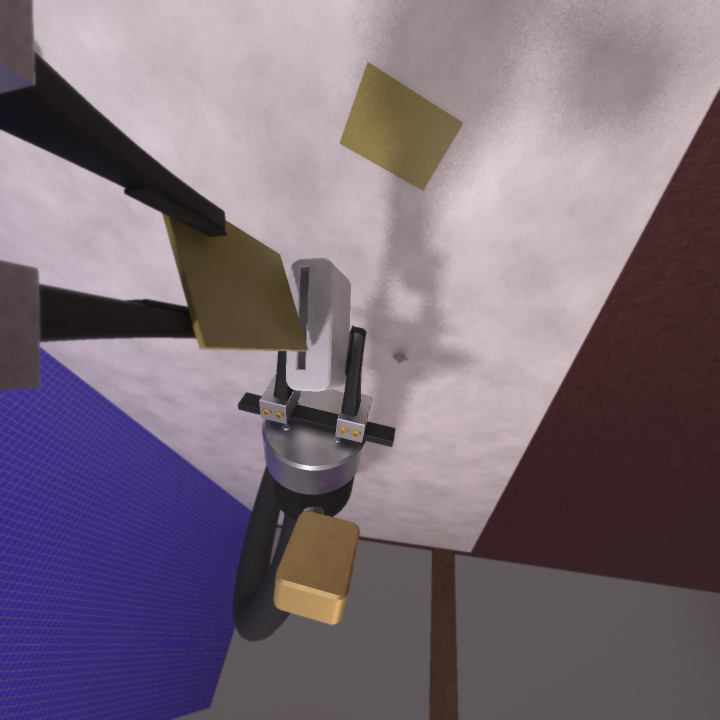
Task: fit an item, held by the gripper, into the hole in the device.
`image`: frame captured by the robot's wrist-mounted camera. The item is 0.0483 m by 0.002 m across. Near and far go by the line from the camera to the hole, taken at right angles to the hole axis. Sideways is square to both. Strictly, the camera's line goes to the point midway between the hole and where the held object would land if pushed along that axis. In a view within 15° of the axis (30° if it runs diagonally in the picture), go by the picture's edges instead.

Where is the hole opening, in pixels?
(302, 317)

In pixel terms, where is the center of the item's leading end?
(292, 302)

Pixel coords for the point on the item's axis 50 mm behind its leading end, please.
(226, 279)

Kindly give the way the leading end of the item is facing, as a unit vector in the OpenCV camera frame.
[0.23, -0.02, 0.97]

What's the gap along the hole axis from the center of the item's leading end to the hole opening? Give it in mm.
6.1 mm

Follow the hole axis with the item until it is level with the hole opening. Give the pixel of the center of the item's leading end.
(297, 305)

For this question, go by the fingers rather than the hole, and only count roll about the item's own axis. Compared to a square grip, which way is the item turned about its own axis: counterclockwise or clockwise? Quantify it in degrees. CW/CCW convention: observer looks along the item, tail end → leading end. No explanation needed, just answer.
Counterclockwise, 17.1°

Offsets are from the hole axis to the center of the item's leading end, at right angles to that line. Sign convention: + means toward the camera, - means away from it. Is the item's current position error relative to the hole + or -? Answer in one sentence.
The error is -.

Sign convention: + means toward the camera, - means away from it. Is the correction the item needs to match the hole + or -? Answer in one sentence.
The correction is +.

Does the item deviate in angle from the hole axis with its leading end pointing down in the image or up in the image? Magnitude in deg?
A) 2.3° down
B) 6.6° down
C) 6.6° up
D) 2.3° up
D

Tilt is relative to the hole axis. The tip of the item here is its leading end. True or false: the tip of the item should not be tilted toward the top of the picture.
True

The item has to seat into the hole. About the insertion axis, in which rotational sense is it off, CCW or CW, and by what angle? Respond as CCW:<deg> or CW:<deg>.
CCW:18.4

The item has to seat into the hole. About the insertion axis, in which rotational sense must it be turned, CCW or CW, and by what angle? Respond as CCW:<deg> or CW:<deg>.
CW:18.4
